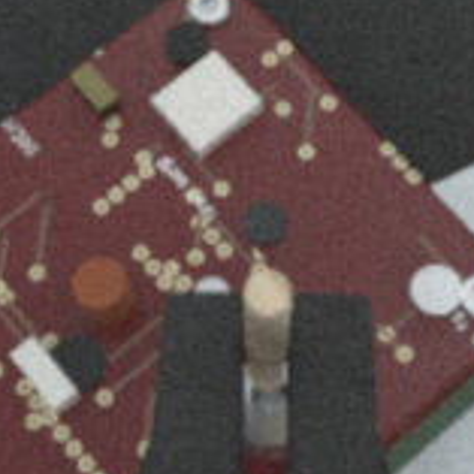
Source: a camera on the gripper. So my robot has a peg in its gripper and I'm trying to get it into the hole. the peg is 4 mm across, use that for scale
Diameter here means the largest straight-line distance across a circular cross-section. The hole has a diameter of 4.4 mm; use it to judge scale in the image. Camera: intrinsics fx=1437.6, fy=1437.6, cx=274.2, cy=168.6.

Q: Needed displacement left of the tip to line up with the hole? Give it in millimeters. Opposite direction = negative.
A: 0
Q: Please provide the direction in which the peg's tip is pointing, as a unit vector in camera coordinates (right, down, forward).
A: [-0.01, 0.31, 0.95]
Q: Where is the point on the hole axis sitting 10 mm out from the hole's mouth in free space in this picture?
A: [264, 373]
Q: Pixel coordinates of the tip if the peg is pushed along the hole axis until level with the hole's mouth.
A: [269, 392]
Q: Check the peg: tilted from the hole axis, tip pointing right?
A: No
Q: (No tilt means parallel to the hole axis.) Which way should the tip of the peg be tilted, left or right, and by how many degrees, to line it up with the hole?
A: Right, 3 degrees
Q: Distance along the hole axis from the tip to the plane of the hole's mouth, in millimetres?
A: Can't tell exactly when looking along the axis: probably 0 to 16 mm. A side view would settle it.
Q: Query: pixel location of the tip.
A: [266, 374]
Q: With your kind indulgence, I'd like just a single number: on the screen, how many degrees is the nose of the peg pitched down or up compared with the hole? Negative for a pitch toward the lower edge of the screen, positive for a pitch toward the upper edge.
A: +2°
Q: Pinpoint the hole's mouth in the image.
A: [268, 392]
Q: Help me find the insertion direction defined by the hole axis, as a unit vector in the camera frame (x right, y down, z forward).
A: [0.04, 0.35, 0.94]
